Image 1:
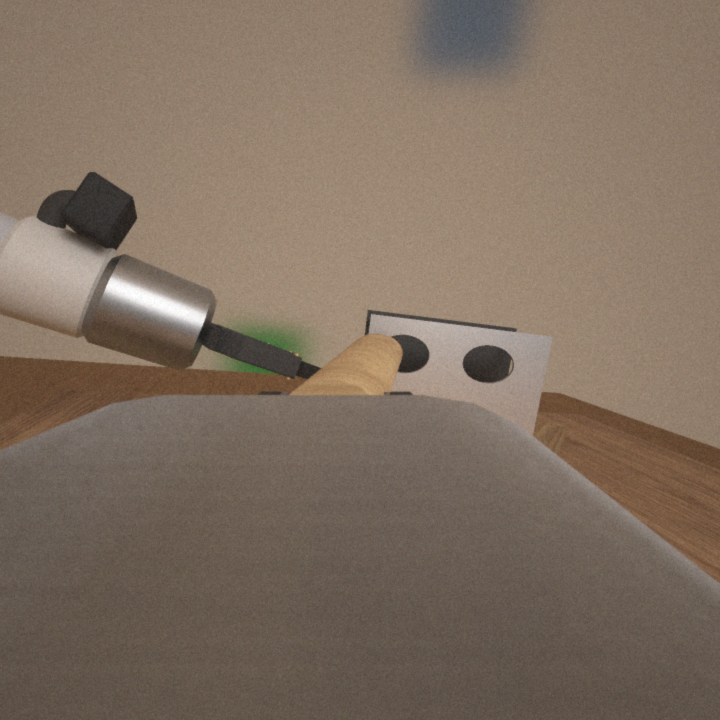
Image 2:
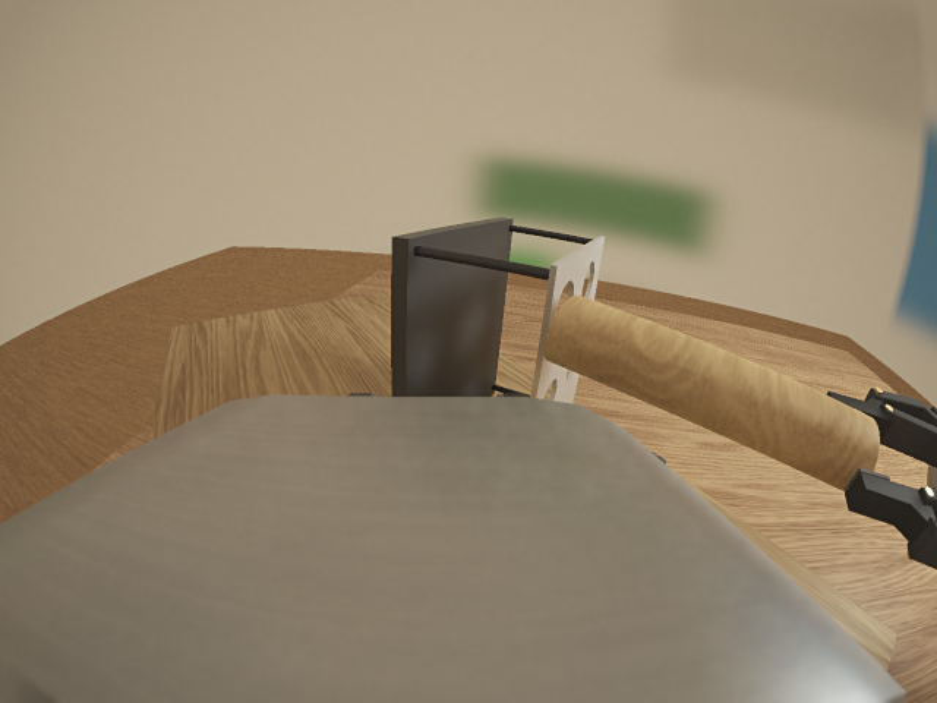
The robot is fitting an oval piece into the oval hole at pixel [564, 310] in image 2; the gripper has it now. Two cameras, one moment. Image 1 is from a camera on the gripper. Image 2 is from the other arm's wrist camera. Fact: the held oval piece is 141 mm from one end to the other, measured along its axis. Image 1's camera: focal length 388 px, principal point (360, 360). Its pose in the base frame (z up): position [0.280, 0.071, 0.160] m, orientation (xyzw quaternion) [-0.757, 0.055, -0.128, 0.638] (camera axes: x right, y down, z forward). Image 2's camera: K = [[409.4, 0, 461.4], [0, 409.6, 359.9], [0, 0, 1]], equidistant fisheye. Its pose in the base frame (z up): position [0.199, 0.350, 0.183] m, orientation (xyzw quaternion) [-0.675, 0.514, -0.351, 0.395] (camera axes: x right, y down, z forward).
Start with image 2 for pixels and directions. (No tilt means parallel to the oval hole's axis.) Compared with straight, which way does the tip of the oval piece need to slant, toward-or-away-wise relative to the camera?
Toward the camera
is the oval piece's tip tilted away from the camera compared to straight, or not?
yes
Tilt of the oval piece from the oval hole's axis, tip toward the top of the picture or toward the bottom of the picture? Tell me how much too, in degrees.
up, 6.0 degrees
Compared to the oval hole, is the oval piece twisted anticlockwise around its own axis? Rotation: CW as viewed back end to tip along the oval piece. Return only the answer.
yes
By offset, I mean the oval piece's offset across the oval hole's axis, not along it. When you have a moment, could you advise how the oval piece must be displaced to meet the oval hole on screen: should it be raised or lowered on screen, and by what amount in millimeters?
Raised, 7.7 mm
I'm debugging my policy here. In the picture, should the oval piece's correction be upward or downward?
Upward
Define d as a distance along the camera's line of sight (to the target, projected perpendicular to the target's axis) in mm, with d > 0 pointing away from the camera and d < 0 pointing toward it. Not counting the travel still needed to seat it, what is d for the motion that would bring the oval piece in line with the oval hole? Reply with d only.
19.4
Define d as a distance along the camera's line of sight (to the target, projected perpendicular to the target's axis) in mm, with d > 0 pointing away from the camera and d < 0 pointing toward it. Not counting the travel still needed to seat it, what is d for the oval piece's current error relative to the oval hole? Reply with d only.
-19.4
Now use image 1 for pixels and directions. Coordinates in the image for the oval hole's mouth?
(403, 354)
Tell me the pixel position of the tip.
(376, 353)
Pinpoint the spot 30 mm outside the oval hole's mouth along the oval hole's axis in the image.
(408, 360)
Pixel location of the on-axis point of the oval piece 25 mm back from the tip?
(371, 359)
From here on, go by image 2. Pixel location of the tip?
(564, 327)
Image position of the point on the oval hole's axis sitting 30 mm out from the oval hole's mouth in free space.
(624, 325)
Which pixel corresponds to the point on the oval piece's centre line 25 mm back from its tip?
(617, 348)
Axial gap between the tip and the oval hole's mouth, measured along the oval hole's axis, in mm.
5.4 mm
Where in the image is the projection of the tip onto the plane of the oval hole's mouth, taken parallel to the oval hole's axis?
(552, 324)
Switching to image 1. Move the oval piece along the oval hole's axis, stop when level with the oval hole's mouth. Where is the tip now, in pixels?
(375, 352)
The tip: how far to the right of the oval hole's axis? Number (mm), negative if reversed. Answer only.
-20.8
